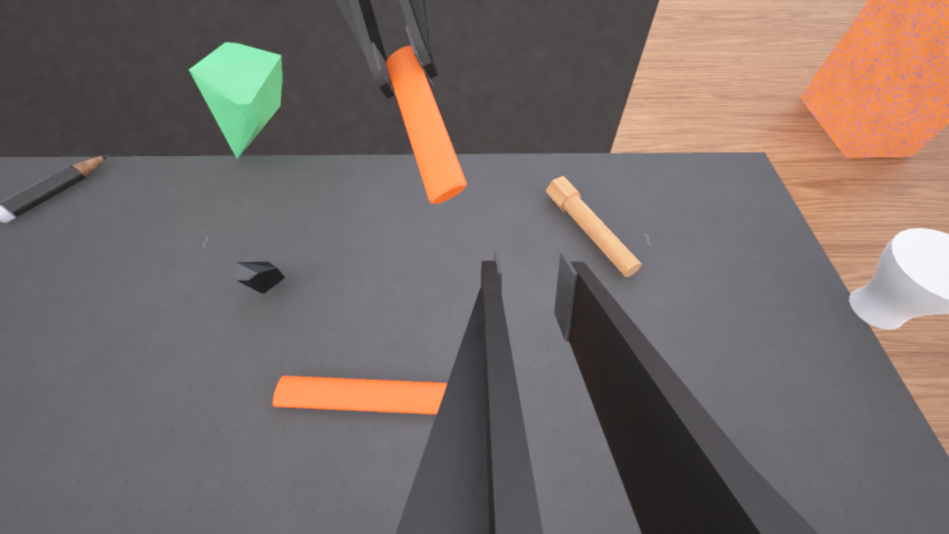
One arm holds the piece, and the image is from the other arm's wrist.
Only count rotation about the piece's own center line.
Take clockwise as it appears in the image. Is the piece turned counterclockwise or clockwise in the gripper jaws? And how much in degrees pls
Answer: Counterclockwise, 6 degrees
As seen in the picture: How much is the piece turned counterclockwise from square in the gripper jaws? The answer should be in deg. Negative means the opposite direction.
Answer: +6
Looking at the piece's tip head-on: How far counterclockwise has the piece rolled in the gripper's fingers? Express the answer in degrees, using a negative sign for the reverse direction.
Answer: +6
